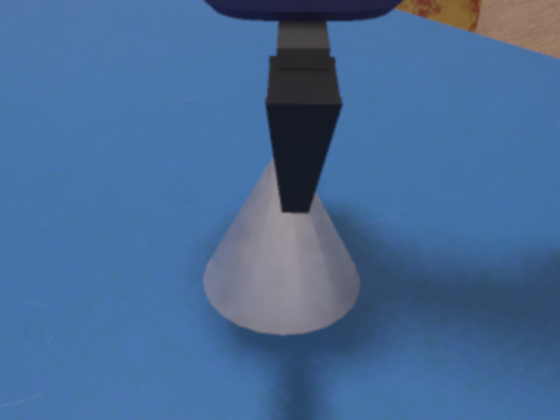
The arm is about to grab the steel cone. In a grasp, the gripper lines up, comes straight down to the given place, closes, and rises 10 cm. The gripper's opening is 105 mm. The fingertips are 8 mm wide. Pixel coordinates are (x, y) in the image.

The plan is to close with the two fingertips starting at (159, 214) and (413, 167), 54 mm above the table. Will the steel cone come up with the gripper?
No.
